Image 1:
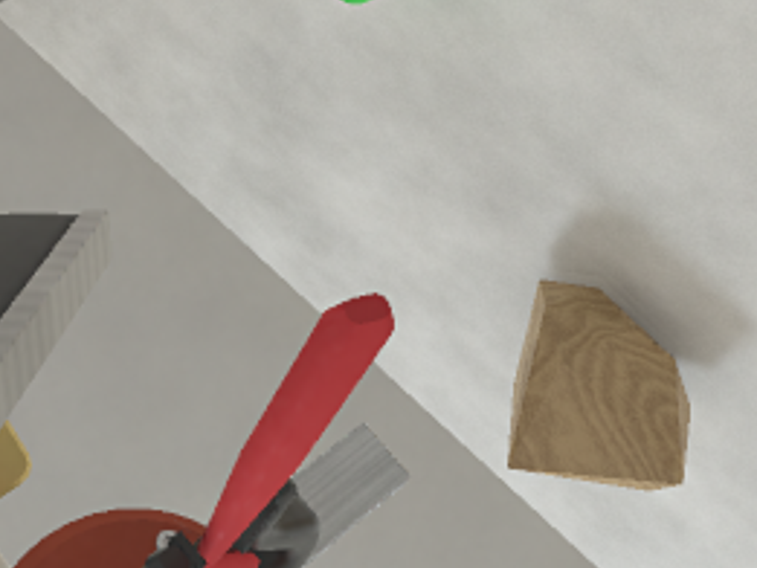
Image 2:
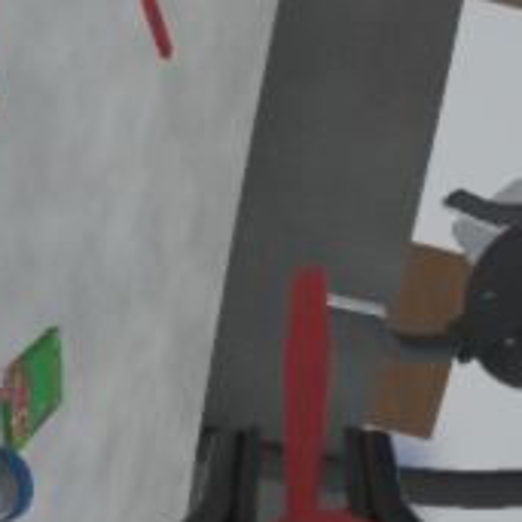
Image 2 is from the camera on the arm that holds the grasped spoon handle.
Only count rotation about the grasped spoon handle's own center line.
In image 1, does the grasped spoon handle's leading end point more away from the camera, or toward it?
Toward
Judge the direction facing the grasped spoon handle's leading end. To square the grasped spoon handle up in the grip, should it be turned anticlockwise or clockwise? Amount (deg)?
Anticlockwise, 21°
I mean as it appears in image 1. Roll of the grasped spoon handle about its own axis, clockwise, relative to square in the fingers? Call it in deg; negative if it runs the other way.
21
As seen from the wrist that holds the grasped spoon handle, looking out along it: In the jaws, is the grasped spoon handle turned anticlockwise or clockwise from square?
Anticlockwise
